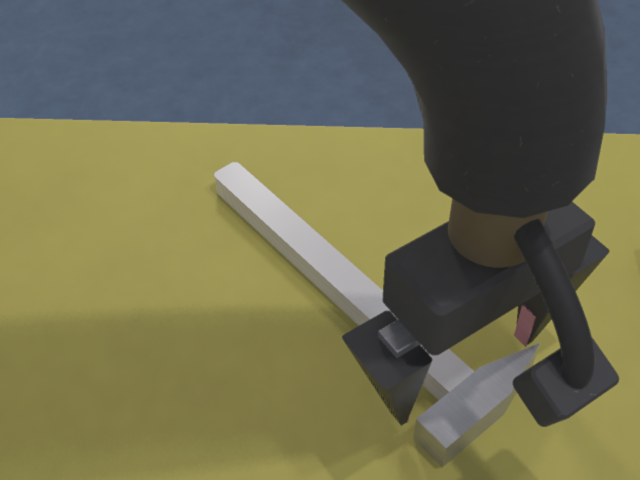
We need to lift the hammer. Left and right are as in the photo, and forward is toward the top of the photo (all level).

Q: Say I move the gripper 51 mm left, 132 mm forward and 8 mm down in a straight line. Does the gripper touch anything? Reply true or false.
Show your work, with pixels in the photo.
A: Path of the gripper's tip: [463, 377] to [367, 221]
Height above the table: 12 mm to 4 mm
After 86 mm, a finger hits the hammer at [340, 292].
Answer: true
